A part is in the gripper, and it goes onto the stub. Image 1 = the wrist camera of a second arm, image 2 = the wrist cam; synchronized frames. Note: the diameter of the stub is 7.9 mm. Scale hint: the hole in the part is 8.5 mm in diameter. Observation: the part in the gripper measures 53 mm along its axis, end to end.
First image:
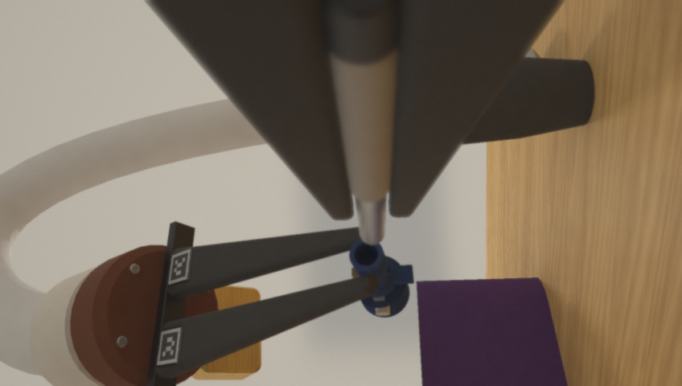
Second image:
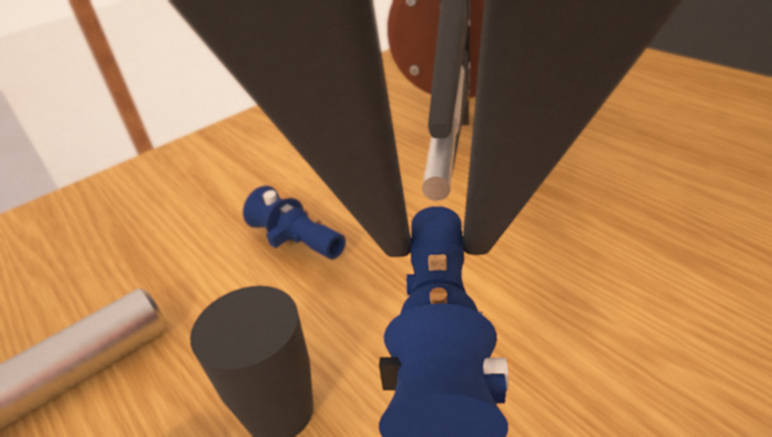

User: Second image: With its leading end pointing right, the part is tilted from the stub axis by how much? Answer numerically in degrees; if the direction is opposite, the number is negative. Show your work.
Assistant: Leading end at (436, 224)
50 mm back along its center line: (442, 415)
If it were straight, that would be at (414, 392)
The difference has a component of 31.0 px right
At about 5.86 px/mm, that's 31.0 / 5.86 = 5.3 mm
Its back end leans asin(5.3 / 50) = 6° that way, so its leading end points left
Answer: -6
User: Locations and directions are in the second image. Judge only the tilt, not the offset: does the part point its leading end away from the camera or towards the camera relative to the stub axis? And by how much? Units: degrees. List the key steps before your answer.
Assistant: If it were straight, the part would be seen about 35° from end-on
It's seen about 42° from end-on
Its back end leans 42 - 35 = 7° away from the camera, so its leading end points towards the camera
Answer: towards, 7 deg
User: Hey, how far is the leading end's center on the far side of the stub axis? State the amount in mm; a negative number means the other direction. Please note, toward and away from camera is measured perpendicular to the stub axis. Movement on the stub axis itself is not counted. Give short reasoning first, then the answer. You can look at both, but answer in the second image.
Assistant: The second image: leading end at (436, 224), stub at (436, 188)
The first image: leading end at (366, 254), stub at (372, 232)
Let g be the gap along the axis, d the offset away from the second image's camera, and s the offset to the right in the second image
s ≈ 1.2 mm
In the second image it looks 8.5 mm out along the axis: 0.52 g + 0.85 d - 0.01 s = 8.5
In the first image it looks -2.5 mm across the axis (right is positive): 0.99 d + 0.14 s = -2.5
Solving: g = 20.8 mm, d = -2.7 mm
Answer: -2.7
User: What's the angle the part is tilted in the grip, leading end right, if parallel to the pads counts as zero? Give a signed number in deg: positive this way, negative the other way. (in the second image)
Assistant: 0
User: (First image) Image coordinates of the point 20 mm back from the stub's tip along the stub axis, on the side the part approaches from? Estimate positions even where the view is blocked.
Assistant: (373, 248)
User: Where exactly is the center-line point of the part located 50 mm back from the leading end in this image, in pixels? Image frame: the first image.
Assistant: (383, 290)
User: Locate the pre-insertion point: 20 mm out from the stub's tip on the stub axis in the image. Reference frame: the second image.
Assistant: (430, 230)
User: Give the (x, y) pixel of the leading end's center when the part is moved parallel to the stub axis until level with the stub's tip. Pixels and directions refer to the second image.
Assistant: (441, 180)
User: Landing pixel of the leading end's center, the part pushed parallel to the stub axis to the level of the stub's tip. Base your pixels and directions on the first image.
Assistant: (364, 237)
